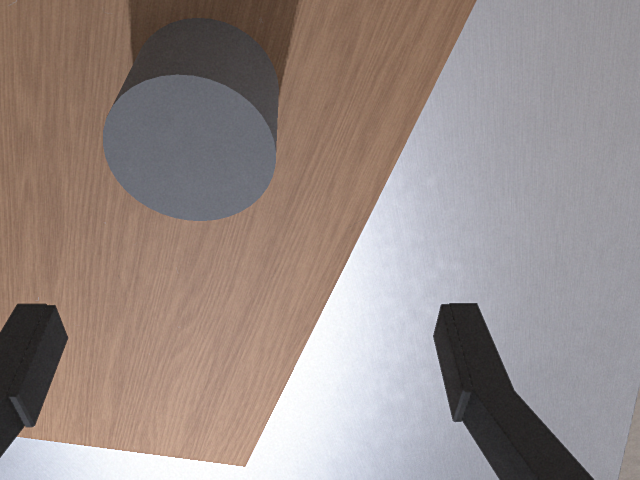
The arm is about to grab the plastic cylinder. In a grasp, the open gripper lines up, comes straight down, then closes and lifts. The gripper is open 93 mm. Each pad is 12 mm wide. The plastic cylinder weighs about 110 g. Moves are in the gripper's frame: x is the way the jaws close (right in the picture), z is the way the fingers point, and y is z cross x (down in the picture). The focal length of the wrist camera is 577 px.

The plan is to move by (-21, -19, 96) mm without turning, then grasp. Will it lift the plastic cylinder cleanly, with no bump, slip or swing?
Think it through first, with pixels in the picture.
Open fingertips: (70, 75) and (335, 80)
Their height above the table: 23 mm
Way in: clear.
The fingers overlap it by 25 mm from their tips.
Width at the pads: 53 mm
Once gripped, the pads press on it about 25° from head-on.
Weight: about 110 g
Center of mass: (199, 119), 16 mm horizontally from the middle of where it's gripped
The pads can hold that.
Answer: Yes

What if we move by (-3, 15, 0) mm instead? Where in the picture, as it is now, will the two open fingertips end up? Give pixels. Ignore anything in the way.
(66, 359) and (416, 356)

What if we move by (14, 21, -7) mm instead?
(128, 392) and (478, 389)
